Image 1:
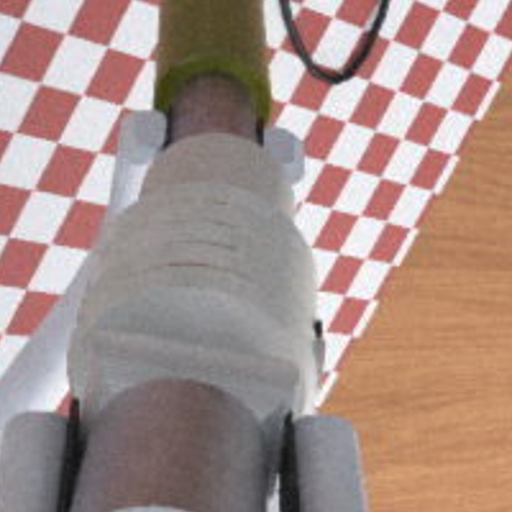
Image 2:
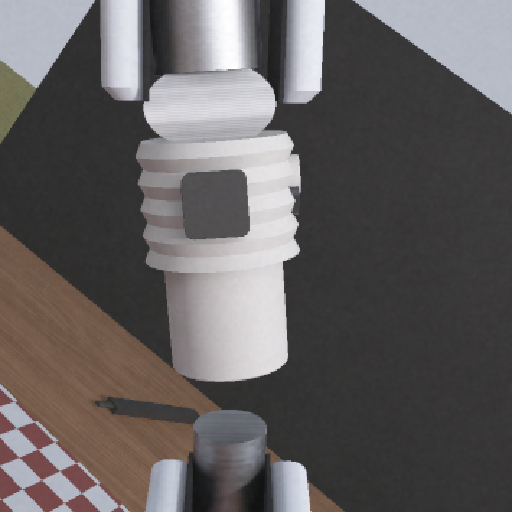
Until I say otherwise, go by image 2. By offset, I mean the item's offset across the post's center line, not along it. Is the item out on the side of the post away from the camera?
Yes

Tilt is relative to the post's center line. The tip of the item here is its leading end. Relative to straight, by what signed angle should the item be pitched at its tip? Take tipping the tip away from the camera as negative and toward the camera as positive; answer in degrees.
-3°

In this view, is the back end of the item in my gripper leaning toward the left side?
Yes

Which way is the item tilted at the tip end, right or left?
Right

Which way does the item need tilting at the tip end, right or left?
Left
